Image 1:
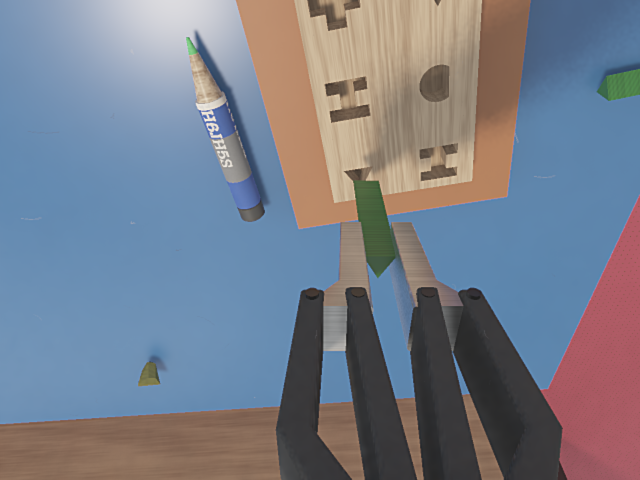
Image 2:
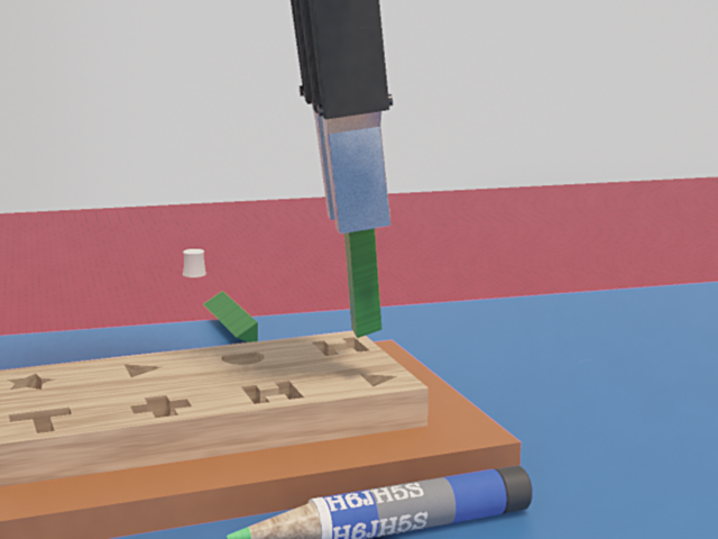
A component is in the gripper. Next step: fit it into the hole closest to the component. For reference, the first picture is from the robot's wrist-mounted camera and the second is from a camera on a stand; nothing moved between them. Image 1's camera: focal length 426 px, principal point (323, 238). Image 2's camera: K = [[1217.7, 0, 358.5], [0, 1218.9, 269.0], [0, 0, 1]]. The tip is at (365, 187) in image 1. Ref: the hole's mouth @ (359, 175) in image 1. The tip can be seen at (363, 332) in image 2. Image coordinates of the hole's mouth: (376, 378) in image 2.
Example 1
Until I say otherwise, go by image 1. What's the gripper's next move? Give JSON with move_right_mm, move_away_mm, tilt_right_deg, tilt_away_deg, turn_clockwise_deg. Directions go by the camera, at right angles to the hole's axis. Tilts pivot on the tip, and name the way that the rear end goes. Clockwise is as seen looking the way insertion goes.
{"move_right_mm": -2.4, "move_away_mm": 5.1, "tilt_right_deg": 0, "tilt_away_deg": 5, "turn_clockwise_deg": -10}
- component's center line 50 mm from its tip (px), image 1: (375, 242)
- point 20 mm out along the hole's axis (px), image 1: (362, 195)
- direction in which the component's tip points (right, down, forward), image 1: [-0.01, -0.58, 0.82]
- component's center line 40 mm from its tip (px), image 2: (356, 239)
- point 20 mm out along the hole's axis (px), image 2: (377, 333)
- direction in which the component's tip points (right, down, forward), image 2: [0.07, 0.96, 0.29]
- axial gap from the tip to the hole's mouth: 20.4 mm
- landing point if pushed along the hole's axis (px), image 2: (363, 378)
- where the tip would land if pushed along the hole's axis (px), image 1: (361, 167)
